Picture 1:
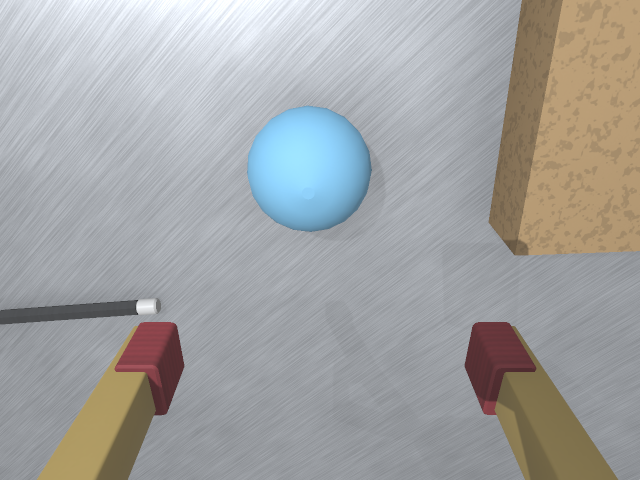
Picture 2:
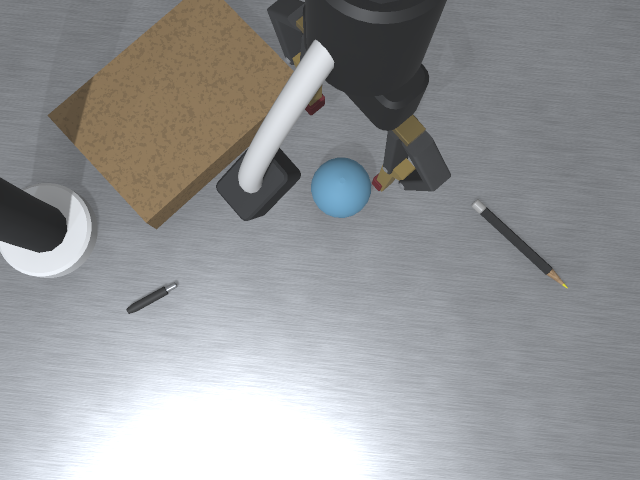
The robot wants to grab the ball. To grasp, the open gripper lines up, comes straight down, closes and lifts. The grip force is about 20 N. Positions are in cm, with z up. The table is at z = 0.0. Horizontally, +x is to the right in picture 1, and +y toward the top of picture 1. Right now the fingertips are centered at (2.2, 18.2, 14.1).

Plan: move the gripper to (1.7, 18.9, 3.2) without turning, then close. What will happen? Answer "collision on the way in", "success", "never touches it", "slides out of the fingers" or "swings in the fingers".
success

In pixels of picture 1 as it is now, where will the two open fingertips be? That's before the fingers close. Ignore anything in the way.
(235, 169) and (388, 169)

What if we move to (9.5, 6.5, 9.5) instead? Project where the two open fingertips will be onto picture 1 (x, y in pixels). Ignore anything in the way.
(408, 474) and (559, 474)
